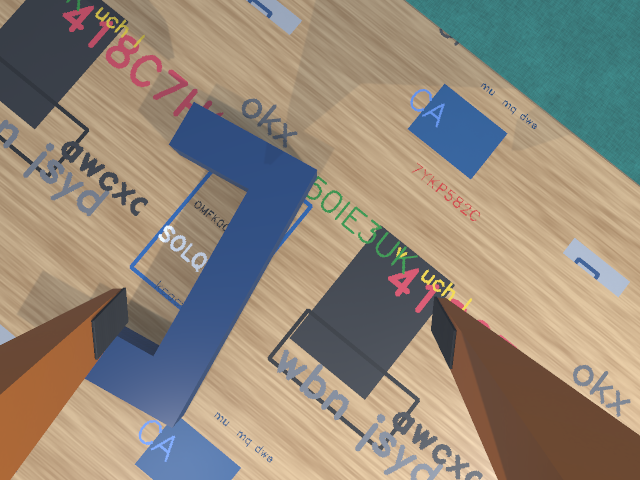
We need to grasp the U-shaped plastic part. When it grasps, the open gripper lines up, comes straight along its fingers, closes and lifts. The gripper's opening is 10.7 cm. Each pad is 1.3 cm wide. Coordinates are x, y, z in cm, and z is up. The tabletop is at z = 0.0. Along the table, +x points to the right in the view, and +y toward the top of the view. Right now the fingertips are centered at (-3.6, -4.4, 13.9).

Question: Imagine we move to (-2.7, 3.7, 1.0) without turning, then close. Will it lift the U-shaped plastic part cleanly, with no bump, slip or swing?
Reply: No

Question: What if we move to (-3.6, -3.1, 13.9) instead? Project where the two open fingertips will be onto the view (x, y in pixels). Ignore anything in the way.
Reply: (127, 267) and (431, 276)

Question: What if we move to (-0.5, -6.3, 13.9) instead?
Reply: (213, 360) and (518, 368)

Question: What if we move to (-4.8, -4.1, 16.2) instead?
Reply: (57, 298) and (408, 308)

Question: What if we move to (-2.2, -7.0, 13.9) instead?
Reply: (166, 378) and (473, 386)

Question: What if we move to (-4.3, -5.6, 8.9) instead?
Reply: (150, 324) and (391, 331)

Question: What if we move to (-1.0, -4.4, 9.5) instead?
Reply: (223, 298) and (467, 305)

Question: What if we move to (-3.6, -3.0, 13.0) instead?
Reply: (135, 264) and (423, 273)

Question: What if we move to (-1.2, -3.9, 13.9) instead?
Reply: (195, 288) and (498, 297)
